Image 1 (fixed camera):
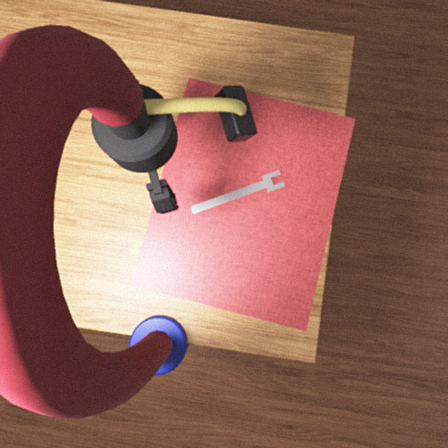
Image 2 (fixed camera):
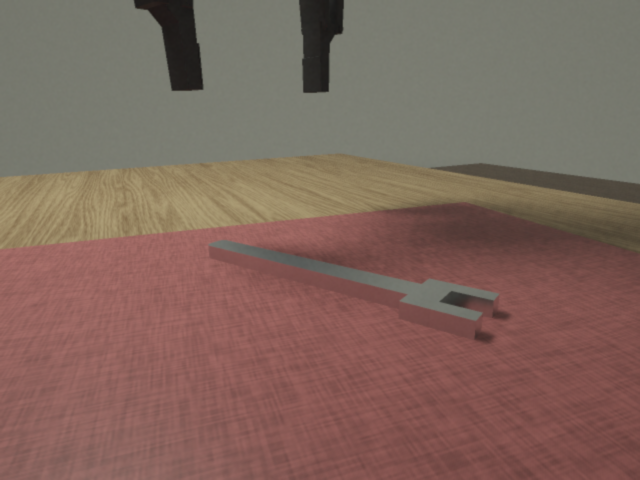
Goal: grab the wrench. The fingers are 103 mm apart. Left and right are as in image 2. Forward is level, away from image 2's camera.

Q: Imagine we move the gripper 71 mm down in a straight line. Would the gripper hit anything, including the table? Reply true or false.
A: false
